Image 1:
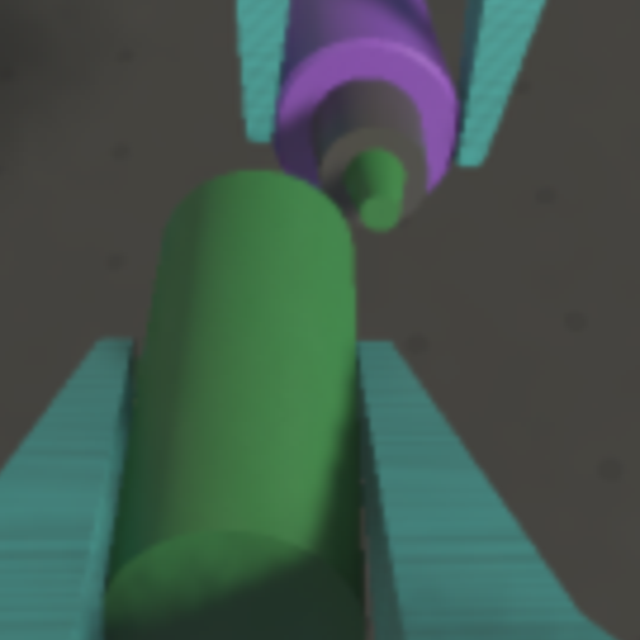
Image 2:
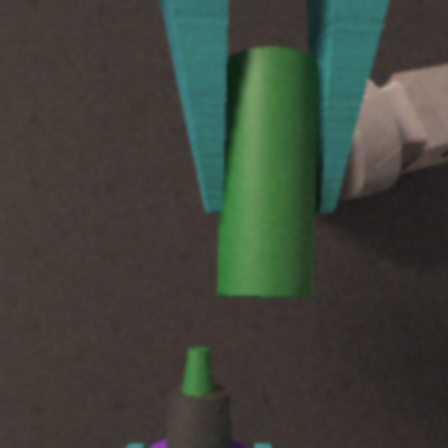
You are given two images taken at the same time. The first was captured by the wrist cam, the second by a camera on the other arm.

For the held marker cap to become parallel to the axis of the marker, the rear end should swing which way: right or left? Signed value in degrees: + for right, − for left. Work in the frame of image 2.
-1
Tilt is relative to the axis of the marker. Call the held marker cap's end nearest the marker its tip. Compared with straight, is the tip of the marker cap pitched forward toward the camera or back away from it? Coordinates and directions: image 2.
The tip is pitched forward toward the camera.
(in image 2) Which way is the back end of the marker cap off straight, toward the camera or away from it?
Away from the camera, by 6°.
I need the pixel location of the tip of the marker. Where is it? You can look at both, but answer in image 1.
(380, 213)
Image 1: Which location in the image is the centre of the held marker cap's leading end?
(257, 251)
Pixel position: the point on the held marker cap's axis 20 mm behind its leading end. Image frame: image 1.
(245, 430)
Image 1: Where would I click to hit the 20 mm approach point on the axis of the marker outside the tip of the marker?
(403, 347)
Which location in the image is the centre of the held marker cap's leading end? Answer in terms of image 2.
(264, 297)
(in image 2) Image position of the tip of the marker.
(198, 349)
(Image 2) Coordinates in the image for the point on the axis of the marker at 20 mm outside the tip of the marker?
(198, 220)
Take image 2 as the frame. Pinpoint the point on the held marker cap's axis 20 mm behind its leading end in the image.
(267, 168)
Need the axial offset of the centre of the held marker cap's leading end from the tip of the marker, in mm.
8
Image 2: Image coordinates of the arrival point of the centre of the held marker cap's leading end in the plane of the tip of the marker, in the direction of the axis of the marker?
(264, 348)
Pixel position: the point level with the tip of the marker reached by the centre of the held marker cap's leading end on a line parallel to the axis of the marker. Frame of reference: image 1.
(257, 202)
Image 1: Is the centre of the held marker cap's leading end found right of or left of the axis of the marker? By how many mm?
10 mm left
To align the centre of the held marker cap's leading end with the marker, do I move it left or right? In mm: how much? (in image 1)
10 mm right
